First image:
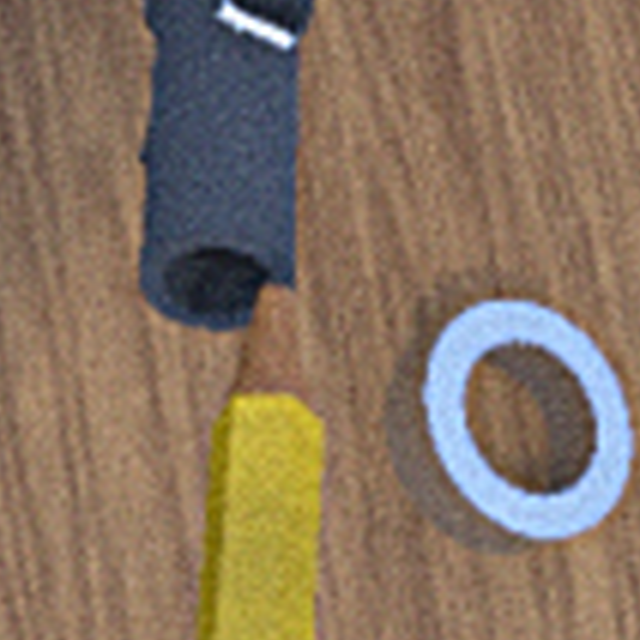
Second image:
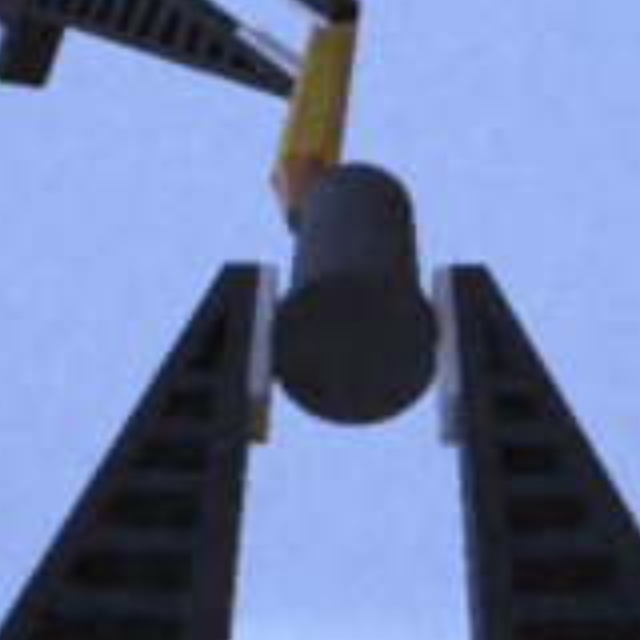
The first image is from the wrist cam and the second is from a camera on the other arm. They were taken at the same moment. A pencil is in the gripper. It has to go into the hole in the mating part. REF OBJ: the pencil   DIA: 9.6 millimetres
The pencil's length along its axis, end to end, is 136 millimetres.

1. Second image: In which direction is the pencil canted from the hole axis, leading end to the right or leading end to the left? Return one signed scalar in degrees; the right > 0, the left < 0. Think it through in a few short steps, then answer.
Leading end at [293, 231]
50 mm back along its center line: [316, 118]
If it were straight, that would be at [307, 125]
The difference has a component of 8.4 px to the right
At about 6.27 px/mm, that's 8.4 / 6.27 = 1.3 mm
Its back end leans asin(1.3 / 50) = 1° that way, so its leading end points to the left
Answer: -1
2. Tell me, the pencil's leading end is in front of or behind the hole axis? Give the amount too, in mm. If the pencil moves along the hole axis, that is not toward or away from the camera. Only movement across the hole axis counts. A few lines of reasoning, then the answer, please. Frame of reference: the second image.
The second image: leading end at [293, 231], hole at [356, 217]
The first image: leading end at [278, 255], hole at [217, 282]
Let g be the gap along the axis, d the offset away from the second image's camera, and s the offset to the right in the second image
s ≈ -7.8 mm
In the second image it looks -2.0 mm out along the axis: 0.33 g - 0.94 d - 0.06 s = -2.0
In the first image it looks -2.7 mm out along the axis: 0.76 g + 0.19 d + 0.62 s = -2.7
Solving: g = 2.0 mm, d = 3.3 mm
Answer: 3.3 mm behind
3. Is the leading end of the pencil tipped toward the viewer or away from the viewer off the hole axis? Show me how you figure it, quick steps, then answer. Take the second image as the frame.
Leading end at [293, 231]
50 mm back along its center line: [316, 118]
If it were straight, that would be at [307, 125]
The difference has a component of 7.9 px toward the viewer
At about 6.04 px/mm, that's 7.9 / 6.04 = 1.3 mm
Its back end leans asin(1.3 / 50) = 1° that way, so its leading end points away from the viewer
Answer: Away
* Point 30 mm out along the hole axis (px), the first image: [207, 548]
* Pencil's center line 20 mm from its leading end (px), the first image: [267, 433]
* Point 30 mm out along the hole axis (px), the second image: [356, 148]
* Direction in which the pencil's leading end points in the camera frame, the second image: [-0.04, 0.31, -0.95]
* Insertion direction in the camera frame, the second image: [-0.01, 0.29, -0.96]
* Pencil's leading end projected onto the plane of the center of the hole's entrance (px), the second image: [292, 237]
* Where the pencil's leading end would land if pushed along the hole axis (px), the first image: [278, 239]
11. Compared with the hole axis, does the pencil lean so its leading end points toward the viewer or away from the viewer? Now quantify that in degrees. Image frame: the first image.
1 deg toward
